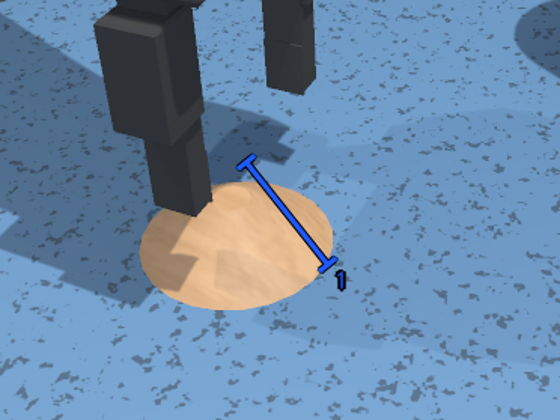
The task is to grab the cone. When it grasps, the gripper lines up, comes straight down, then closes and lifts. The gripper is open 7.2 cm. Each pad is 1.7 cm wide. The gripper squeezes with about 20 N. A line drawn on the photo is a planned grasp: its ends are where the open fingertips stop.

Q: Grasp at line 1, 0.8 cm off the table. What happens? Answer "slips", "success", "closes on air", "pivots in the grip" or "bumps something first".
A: slips
